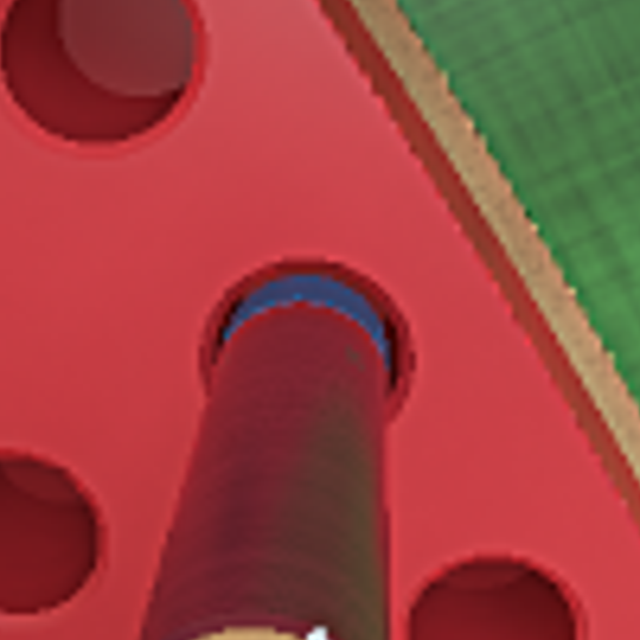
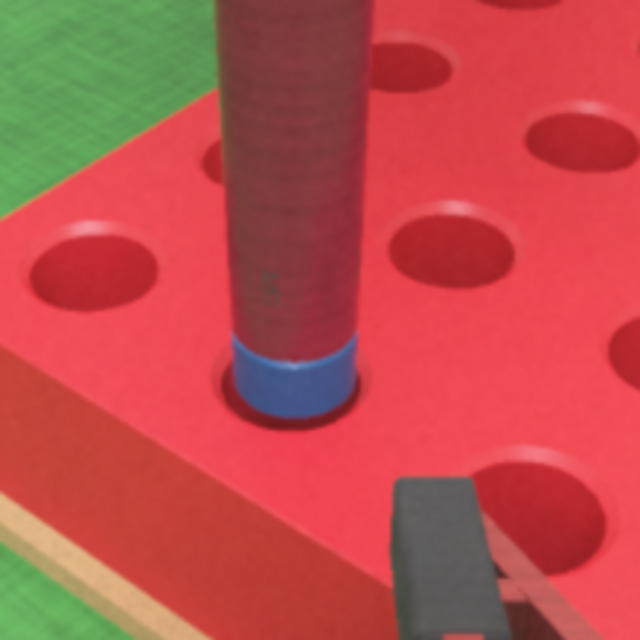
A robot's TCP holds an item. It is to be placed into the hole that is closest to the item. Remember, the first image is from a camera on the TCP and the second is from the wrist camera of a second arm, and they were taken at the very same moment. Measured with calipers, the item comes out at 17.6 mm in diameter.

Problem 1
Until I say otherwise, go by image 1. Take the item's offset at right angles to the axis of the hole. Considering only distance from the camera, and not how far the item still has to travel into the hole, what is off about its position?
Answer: It is too close to the camera

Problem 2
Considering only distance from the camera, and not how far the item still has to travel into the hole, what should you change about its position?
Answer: Move it farther from the camera
